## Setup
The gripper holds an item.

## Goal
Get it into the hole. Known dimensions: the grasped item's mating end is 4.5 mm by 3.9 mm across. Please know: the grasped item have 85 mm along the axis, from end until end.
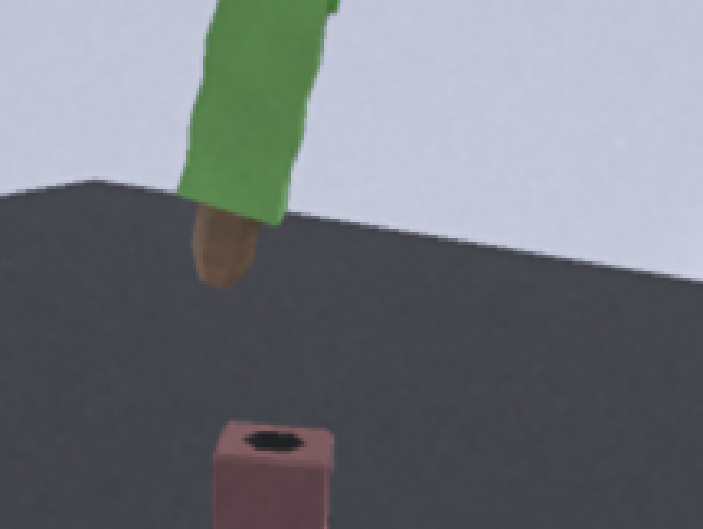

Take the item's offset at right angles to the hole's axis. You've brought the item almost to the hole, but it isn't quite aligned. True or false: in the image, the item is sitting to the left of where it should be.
True

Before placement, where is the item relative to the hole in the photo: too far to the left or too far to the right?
It's too far to the left.

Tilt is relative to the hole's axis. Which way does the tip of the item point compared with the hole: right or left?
Left

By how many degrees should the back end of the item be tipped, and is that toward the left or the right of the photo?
11°, toward the left.

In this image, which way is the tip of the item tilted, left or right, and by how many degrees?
Left, 11 degrees

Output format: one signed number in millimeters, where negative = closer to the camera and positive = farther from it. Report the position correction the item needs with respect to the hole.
2
